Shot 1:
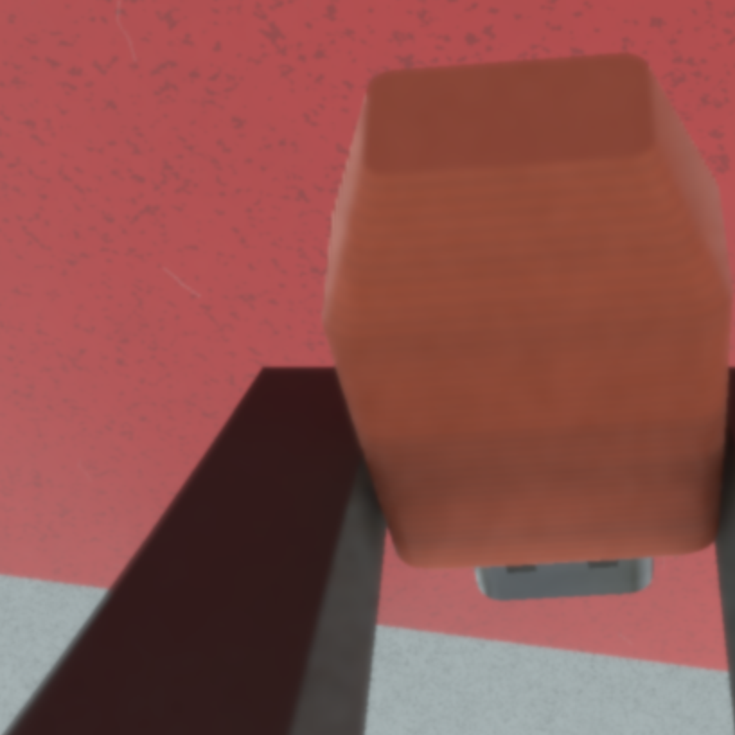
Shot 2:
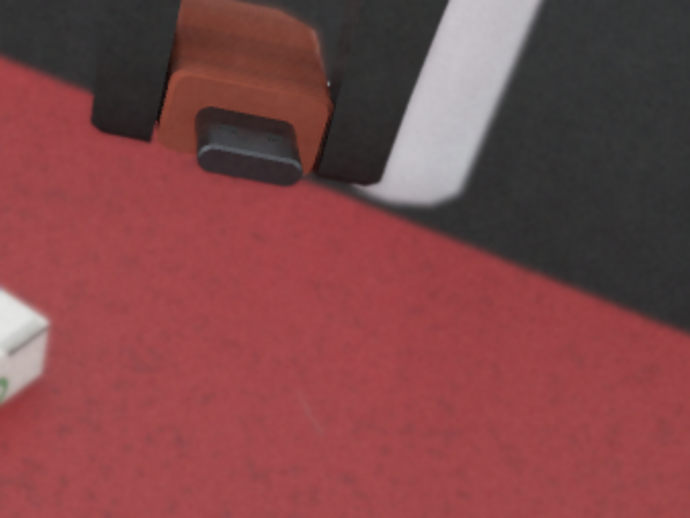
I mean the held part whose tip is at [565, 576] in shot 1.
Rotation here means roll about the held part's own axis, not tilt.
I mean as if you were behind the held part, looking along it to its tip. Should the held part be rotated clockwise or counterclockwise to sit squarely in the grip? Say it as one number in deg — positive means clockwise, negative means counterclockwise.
1.3

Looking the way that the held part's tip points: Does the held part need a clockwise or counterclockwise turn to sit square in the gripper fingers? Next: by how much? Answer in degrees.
1.3° clockwise

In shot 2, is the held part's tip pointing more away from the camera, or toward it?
toward

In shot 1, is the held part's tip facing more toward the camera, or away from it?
away
